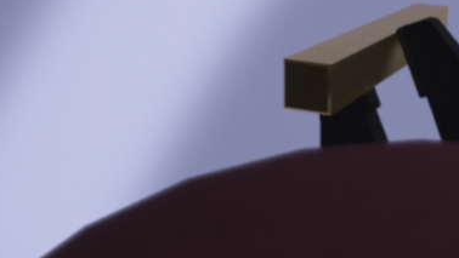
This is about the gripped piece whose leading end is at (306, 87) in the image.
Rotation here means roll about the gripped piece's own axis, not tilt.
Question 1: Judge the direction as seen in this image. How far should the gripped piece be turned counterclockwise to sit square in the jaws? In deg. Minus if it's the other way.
+23

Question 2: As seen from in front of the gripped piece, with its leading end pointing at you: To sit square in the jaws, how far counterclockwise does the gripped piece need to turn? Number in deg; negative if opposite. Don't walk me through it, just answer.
+23
